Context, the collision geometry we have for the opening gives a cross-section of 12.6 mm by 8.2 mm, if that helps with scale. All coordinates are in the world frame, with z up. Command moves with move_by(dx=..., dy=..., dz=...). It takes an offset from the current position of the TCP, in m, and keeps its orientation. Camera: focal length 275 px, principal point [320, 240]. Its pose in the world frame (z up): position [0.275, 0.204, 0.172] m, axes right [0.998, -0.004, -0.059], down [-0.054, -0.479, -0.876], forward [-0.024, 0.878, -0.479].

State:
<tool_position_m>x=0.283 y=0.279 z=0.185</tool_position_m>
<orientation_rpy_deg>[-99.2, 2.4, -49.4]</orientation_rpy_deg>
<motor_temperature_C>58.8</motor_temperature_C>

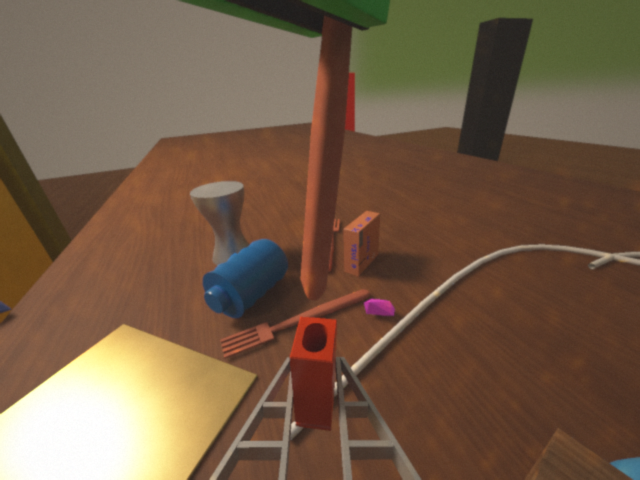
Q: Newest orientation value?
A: [-99.2, 2.4, -49.4]
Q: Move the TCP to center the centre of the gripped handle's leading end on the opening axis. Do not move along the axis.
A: move_by(dx=0.001, dy=-0.001, dz=0.000)
